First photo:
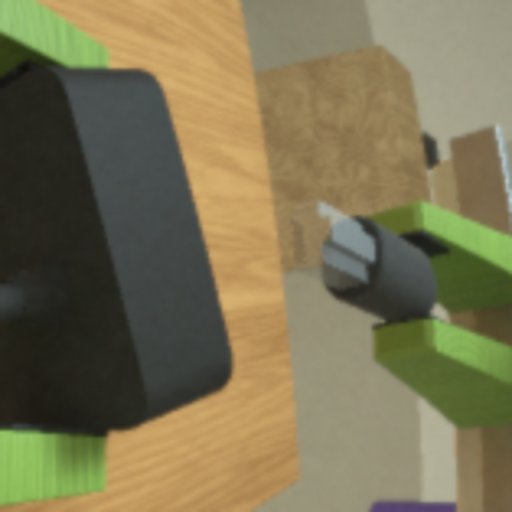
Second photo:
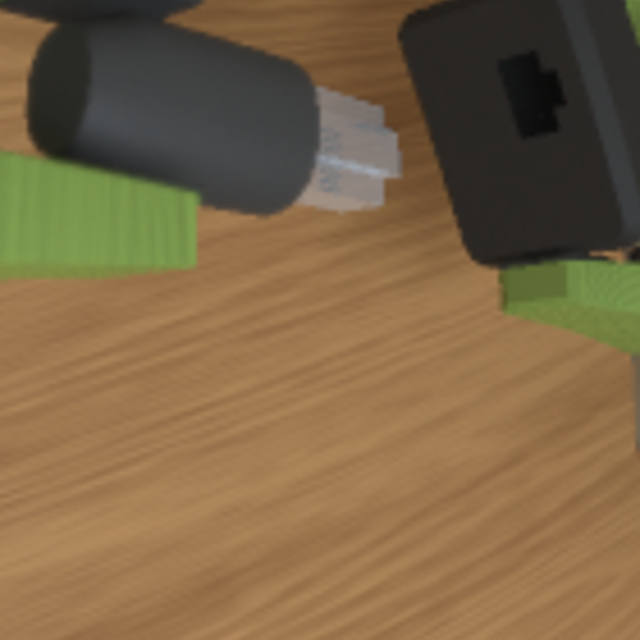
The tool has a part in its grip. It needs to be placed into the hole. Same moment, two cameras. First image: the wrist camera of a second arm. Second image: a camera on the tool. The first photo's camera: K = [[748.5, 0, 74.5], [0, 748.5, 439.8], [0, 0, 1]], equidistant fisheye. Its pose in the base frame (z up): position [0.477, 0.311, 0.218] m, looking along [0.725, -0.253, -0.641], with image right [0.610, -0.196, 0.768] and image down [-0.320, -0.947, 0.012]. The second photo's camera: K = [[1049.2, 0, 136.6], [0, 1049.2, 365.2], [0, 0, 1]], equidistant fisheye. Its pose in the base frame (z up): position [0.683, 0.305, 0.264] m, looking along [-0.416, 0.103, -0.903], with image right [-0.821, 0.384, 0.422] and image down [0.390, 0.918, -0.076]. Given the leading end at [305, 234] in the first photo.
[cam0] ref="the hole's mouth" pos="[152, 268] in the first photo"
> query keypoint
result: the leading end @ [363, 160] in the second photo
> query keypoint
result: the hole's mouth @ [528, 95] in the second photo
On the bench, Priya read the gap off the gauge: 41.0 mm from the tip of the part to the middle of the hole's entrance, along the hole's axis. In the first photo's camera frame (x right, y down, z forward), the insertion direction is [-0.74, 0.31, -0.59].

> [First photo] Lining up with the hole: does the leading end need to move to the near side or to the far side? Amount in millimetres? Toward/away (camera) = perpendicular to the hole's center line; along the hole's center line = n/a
Near side, 1 mm
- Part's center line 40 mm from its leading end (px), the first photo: [410, 289]
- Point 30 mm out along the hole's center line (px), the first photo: [275, 240]
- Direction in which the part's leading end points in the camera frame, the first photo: [-0.79, -0.09, -0.60]
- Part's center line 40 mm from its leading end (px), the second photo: [79, 92]
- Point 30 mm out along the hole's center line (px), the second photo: [419, 138]
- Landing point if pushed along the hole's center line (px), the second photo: [523, 97]
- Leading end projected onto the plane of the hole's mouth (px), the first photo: [148, 268]
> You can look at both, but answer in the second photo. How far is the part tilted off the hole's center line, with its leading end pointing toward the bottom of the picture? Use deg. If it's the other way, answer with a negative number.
23
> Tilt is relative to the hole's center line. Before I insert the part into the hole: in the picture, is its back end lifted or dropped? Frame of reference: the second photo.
Lifted
